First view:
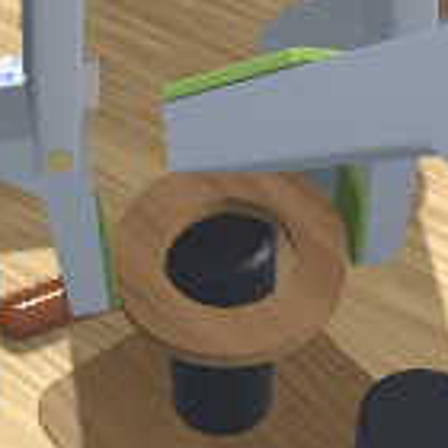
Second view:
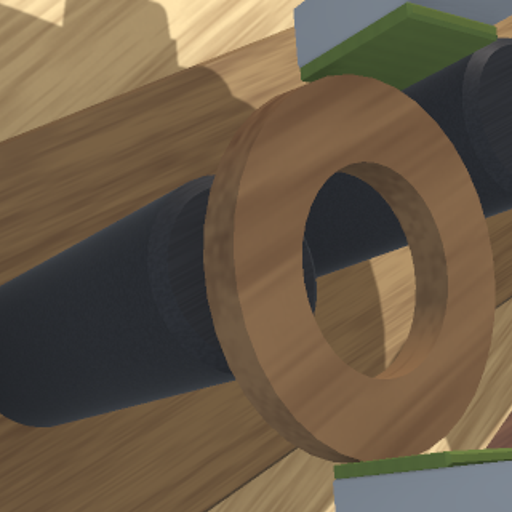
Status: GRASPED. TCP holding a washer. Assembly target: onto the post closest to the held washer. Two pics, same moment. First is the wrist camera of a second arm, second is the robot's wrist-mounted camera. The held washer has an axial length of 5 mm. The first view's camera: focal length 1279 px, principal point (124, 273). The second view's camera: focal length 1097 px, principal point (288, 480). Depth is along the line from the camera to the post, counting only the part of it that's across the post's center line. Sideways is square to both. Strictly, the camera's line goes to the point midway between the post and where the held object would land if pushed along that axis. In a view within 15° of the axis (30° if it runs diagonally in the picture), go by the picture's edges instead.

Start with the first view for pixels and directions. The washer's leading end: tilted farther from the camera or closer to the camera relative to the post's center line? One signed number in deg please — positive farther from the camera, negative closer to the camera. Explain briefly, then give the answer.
Leading end at (229, 266)
10 mm back along its center line: (226, 236)
If it were straight, that would be at (228, 231)
The difference has a component of 5.1 px closer to the camera
At about 4.05 px/mm, that's 5.1 / 4.05 = 1.3 mm
Its back end leans asin(1.3 / 10) = 7° that way, so its leading end points farther from the camera
Final answer: 7
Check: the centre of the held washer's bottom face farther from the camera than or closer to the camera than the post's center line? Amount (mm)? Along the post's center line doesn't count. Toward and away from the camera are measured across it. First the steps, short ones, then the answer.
The first view: leading end at (229, 266), post at (218, 228)
The second view: leading end at (347, 277), post at (244, 272)
Let g be the gap along the axis, d the offset away from the first view's camera, and s the offset to the right in the first view
s ≈ 2.0 mm
In the first view it looks -7.3 mm out along the axis: 0.67 g + 0.74 d = -7.3
In the second view it looks 11.2 mm out along the axis: 0.6 g - 0.68 d + 0.43 s = 11.2
Solving: g = 3.0 mm, d = -12.6 mm
Final answer: Closer, 12.6 mm
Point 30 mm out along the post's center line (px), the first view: (215, 117)
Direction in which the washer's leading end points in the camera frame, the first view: [0.12, 0.54, 0.83]
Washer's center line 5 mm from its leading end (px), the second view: (378, 271)
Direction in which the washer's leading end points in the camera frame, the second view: [-0.68, 0.01, 0.73]
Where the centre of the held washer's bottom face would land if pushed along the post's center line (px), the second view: (331, 283)
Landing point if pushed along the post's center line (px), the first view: (229, 276)
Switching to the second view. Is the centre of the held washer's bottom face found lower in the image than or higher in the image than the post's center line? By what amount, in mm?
Lower, 4.7 mm
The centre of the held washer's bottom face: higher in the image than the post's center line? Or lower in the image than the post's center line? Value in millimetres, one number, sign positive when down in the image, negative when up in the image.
4.7
